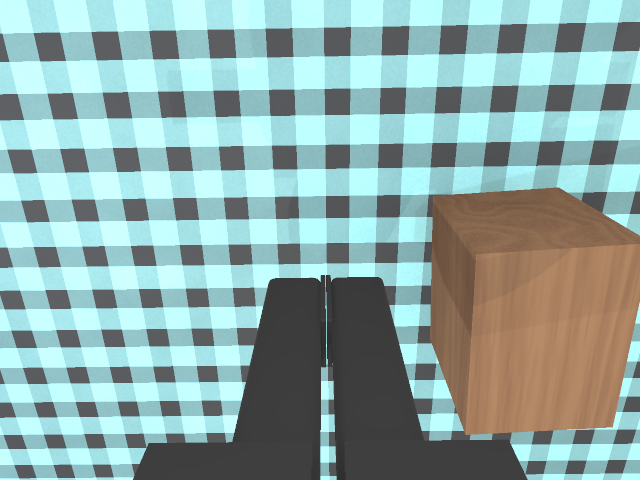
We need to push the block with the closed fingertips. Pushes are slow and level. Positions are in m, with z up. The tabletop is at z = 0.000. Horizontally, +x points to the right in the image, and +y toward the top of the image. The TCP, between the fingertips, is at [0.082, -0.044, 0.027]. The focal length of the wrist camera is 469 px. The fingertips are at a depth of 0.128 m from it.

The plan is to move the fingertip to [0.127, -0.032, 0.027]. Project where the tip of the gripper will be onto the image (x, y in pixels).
[499, 254]

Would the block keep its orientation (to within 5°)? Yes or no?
No
